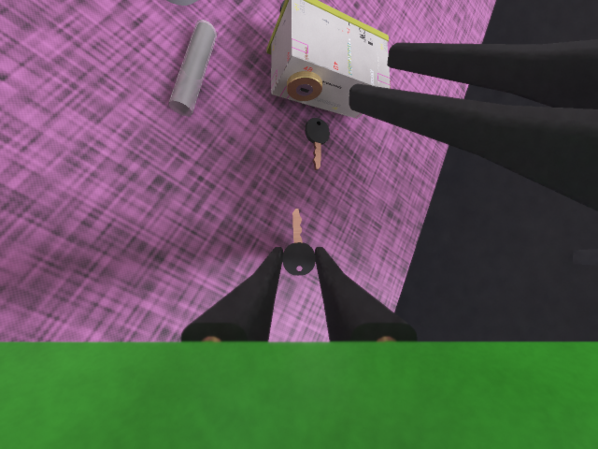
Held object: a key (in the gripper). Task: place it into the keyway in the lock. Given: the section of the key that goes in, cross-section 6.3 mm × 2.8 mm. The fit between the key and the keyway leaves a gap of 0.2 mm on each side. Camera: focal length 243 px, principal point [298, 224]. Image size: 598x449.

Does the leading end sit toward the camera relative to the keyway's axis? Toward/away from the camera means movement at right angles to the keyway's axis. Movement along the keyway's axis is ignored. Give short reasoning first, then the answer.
Leading end at [297, 208], keyway at [304, 90]
Gap along the axis ≈ 85.4 mm
Pushed straight in, it lands at [295, 95]
Its miss has a component of 5.5 px away from the camera
Scale that way ≈ 0.93 px/mm
Offset = 5.5 / 0.93 = 5.9 mm
=> No

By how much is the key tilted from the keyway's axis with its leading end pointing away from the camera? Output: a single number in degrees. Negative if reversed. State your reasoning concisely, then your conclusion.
If it were straight, the key would be seen about 78° from end-on
It's seen about 82° from end-on
Its back end leans 82 - 78 = 4° away from the camera, so its leading end points toward the camera
=> -4

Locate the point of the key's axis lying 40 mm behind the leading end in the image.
[299, 267]

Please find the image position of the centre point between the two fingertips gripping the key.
[299, 253]

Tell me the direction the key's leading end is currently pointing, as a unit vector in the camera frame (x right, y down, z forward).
[-0.04, -1.00, 0.08]

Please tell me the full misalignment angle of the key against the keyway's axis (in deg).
4°
